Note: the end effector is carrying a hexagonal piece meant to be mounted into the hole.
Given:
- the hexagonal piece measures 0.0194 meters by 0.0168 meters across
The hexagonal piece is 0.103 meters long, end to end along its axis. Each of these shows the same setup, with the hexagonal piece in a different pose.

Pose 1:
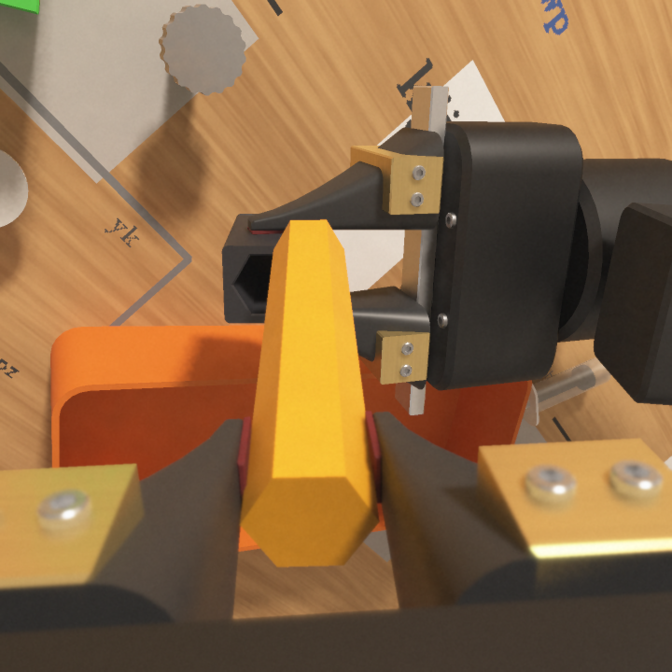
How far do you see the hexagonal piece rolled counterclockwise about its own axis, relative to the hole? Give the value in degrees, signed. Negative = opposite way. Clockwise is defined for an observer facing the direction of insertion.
1
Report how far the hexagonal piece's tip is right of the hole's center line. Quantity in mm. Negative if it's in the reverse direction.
12.0
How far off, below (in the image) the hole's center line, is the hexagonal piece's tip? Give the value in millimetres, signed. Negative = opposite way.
-13.9
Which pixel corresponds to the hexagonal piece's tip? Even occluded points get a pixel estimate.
[308, 249]
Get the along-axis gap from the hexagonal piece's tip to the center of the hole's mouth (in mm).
13.0 mm

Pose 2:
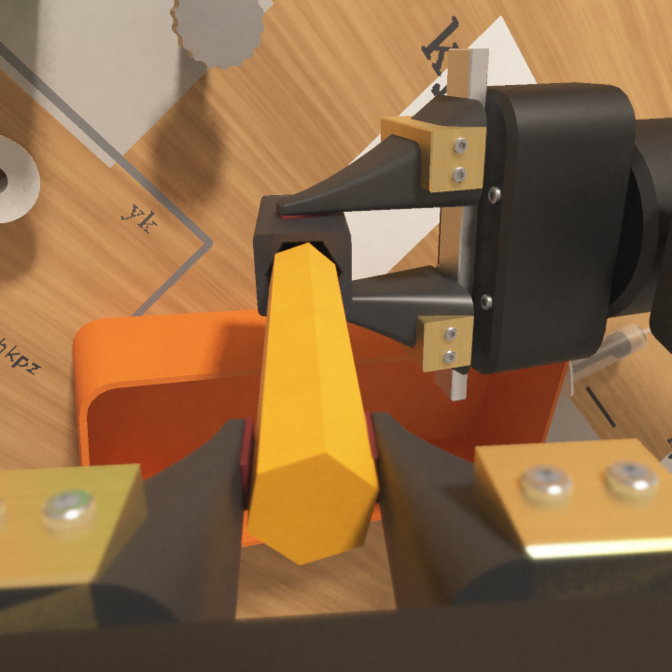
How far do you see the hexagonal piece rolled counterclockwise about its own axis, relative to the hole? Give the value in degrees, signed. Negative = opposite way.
17
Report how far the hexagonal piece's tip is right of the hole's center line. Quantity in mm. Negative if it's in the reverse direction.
-0.5
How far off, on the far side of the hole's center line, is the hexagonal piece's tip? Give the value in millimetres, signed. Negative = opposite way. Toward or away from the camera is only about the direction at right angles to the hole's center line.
0.2
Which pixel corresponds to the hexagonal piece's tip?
[302, 275]
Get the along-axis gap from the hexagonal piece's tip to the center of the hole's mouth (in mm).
0.1 mm

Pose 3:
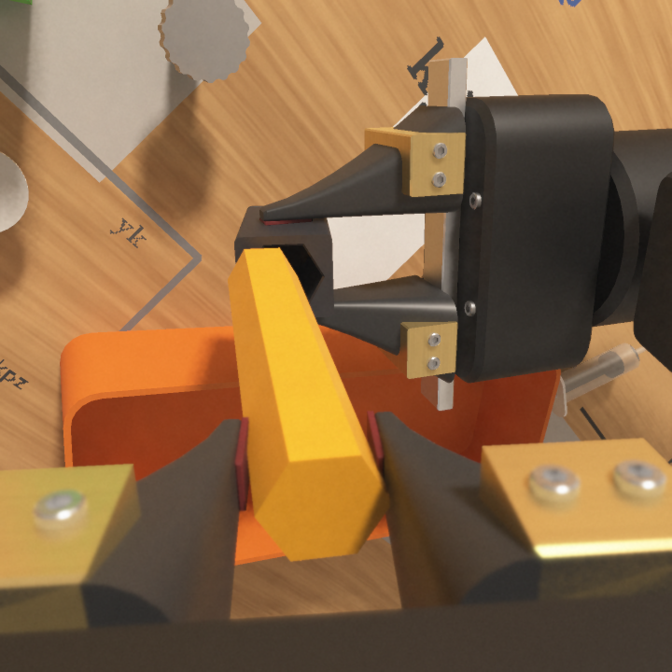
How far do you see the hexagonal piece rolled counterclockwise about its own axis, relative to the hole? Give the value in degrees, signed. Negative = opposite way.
-2
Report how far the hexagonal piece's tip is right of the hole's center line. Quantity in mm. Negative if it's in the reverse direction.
-6.2
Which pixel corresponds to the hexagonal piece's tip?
[262, 277]
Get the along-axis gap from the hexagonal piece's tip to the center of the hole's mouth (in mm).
1.4 mm

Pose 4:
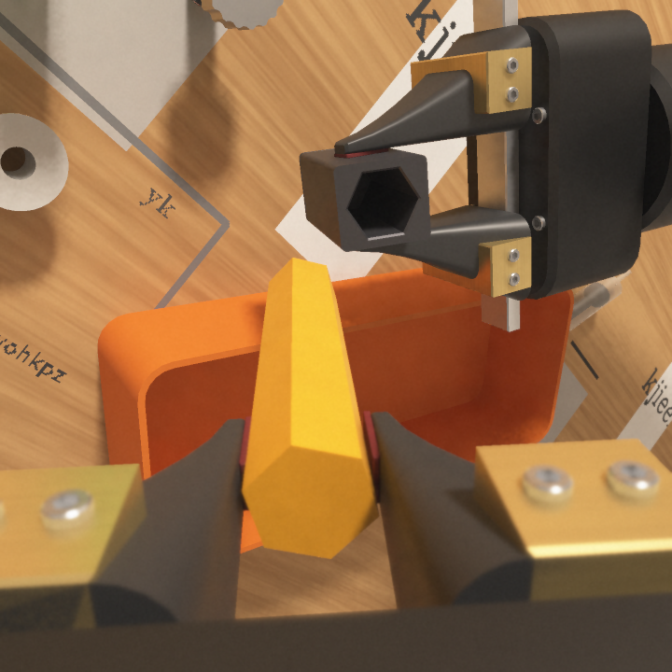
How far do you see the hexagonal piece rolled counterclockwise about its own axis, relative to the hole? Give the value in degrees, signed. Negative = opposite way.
-20
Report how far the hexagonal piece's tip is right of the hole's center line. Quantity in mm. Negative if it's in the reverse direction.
-24.1
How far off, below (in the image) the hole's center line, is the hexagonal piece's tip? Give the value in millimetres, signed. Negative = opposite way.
22.9
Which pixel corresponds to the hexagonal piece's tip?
[302, 289]
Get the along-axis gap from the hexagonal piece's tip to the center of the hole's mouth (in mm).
2.2 mm

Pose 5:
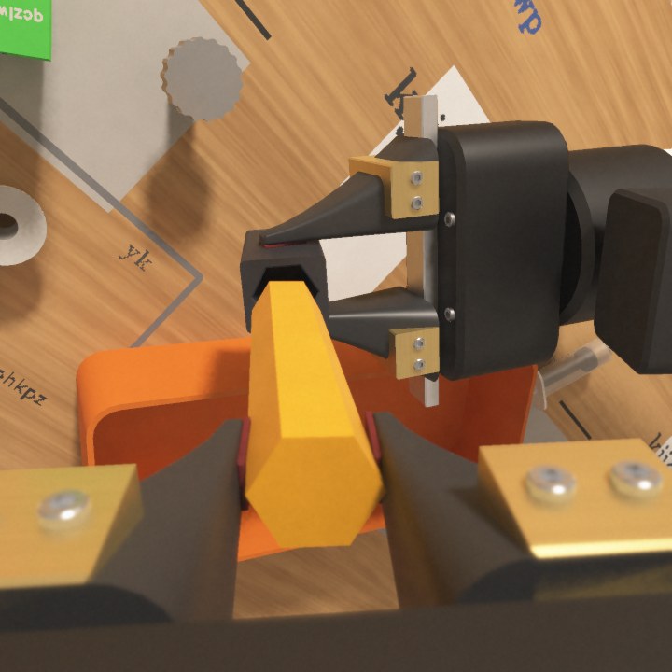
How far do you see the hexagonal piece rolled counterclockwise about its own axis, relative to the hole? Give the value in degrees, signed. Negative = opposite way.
-5
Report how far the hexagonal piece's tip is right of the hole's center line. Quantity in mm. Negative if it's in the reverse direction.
-0.1
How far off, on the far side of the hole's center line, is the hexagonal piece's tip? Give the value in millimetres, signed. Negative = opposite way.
-2.1
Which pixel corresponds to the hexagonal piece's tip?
[286, 310]
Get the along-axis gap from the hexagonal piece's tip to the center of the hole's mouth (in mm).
23.2 mm

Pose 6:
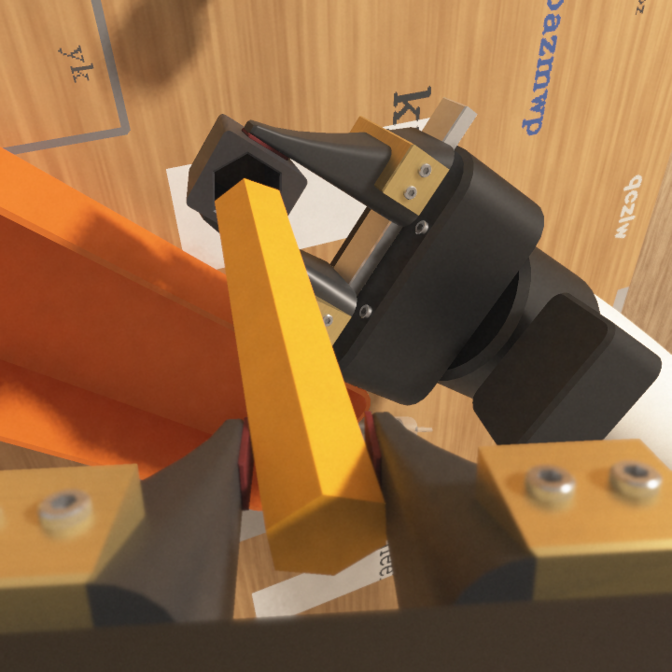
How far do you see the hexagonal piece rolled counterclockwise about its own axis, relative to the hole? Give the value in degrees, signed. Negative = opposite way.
10
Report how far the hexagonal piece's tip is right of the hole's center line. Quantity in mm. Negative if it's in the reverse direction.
-0.5
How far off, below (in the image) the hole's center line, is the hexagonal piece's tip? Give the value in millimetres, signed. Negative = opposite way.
2.3
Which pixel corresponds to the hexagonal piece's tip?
[250, 212]
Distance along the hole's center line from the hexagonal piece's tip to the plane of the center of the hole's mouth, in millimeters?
Can't tell exactly when looking along the axis: about 8 to 28 mm. A look from the side would help.
